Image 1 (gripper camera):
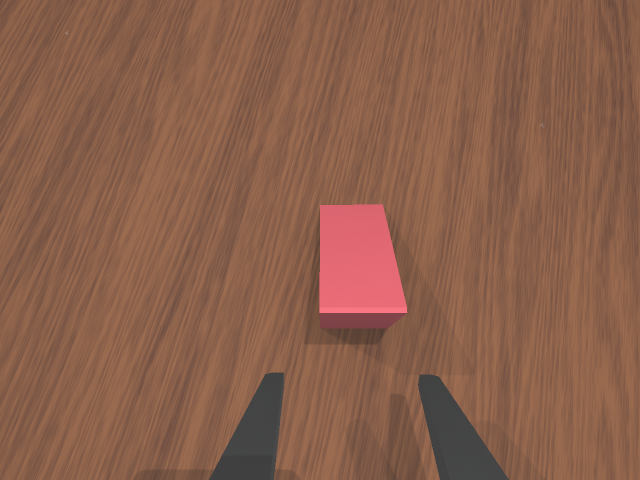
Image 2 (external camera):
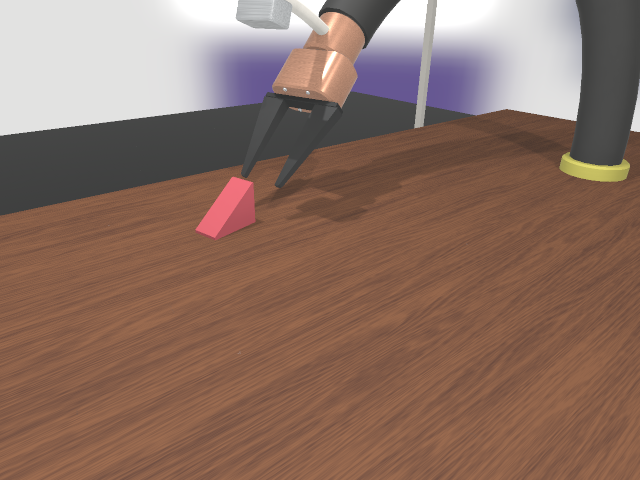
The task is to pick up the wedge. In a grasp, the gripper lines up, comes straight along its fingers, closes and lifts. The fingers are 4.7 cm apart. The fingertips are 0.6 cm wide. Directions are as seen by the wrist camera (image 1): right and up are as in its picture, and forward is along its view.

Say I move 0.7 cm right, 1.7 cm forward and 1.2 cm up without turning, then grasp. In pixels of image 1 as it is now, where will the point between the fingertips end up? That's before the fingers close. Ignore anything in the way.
(367, 333)

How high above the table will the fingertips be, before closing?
2.7 cm

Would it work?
No

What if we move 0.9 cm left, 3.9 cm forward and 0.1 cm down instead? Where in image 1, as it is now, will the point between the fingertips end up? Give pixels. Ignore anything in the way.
(323, 350)

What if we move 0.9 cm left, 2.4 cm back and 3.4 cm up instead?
(325, 289)
